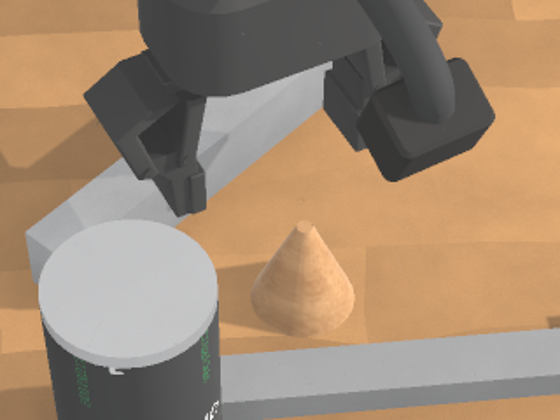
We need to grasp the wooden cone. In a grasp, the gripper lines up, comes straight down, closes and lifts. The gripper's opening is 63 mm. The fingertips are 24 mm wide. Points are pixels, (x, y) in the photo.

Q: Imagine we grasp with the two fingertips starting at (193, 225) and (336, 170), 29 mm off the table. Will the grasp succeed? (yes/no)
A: no
